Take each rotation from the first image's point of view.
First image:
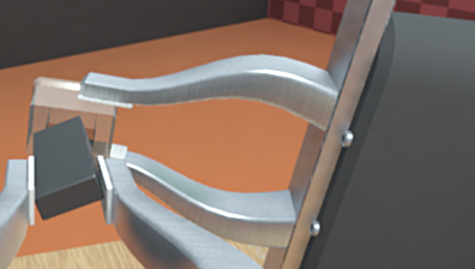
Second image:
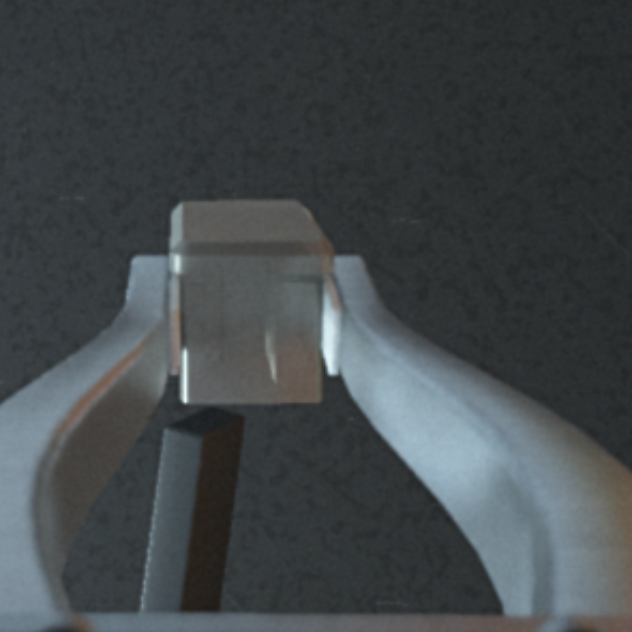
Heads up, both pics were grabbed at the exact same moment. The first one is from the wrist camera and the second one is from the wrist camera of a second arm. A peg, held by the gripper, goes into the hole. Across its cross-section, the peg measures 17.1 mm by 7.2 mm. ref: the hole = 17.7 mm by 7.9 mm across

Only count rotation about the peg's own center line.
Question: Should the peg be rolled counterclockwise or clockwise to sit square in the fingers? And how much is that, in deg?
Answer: clockwise, 22°
